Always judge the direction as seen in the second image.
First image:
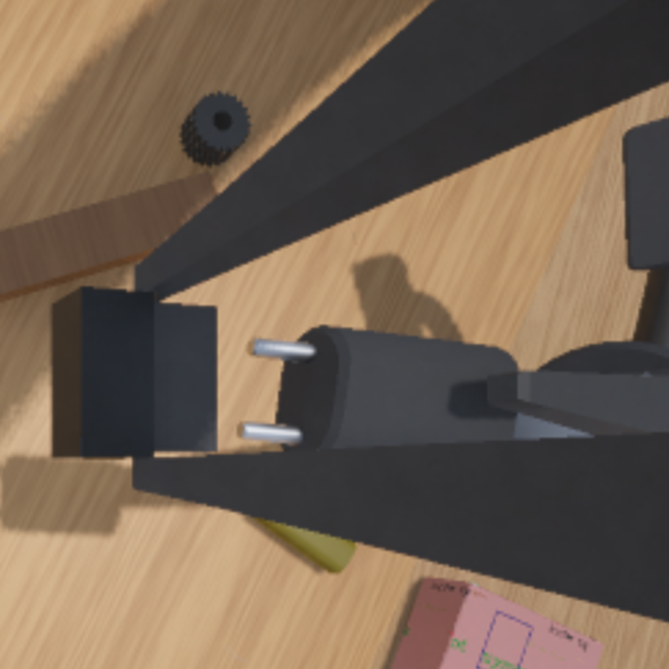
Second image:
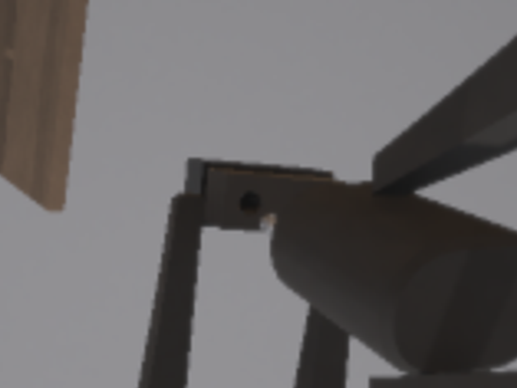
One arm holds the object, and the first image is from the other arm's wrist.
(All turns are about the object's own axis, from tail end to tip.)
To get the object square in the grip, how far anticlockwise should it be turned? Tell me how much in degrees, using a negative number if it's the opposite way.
-8
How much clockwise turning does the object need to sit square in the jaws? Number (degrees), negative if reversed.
8
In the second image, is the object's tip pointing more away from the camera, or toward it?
Away
